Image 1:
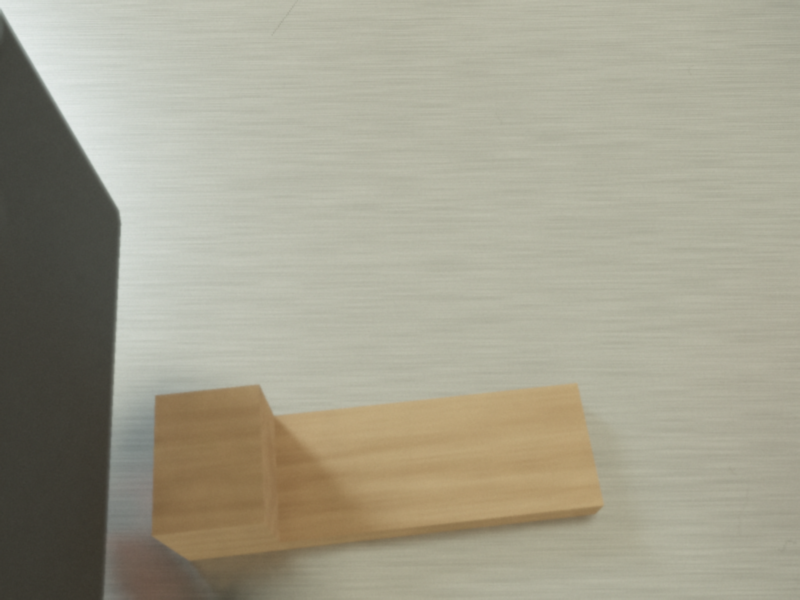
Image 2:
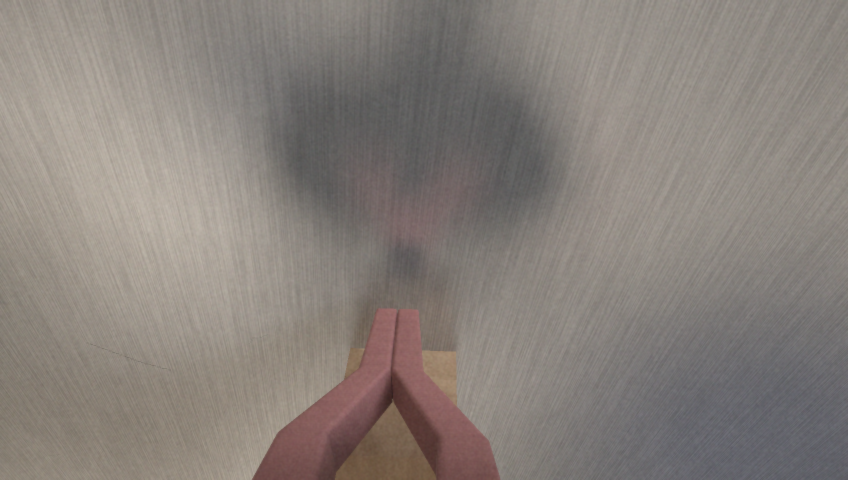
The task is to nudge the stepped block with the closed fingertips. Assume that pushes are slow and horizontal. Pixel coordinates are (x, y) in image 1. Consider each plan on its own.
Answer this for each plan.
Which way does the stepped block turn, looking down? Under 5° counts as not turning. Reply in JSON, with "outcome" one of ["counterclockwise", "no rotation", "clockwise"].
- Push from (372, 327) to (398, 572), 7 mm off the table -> {"outcome": "clockwise"}
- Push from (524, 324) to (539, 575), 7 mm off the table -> {"outcome": "clockwise"}
